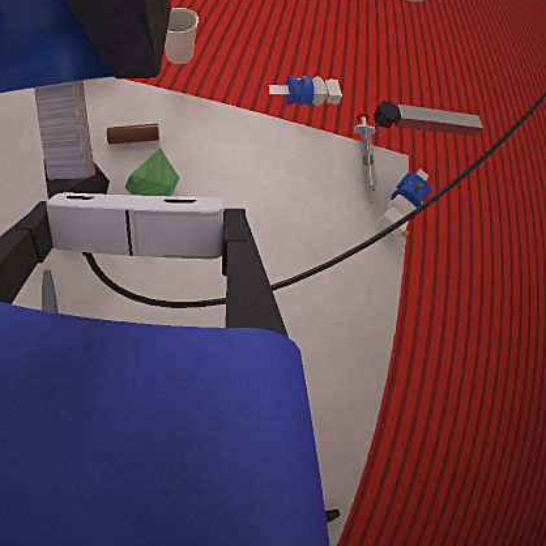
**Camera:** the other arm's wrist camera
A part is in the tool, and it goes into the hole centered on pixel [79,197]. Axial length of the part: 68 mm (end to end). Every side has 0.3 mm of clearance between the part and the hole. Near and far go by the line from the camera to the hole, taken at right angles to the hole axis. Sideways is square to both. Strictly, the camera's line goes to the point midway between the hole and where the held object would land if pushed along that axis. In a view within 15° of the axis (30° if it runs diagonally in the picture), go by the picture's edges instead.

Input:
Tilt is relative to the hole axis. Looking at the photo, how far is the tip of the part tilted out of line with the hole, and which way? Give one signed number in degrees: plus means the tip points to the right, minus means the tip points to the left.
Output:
5°

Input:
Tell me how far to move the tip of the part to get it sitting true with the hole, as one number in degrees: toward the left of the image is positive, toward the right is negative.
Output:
5°

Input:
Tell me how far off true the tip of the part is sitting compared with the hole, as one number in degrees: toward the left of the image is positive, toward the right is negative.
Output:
-5°

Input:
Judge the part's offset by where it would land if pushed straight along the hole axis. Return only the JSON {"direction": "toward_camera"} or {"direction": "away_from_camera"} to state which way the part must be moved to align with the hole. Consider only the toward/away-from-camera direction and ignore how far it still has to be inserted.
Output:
{"direction": "away_from_camera"}

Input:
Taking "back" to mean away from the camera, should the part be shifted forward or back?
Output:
back
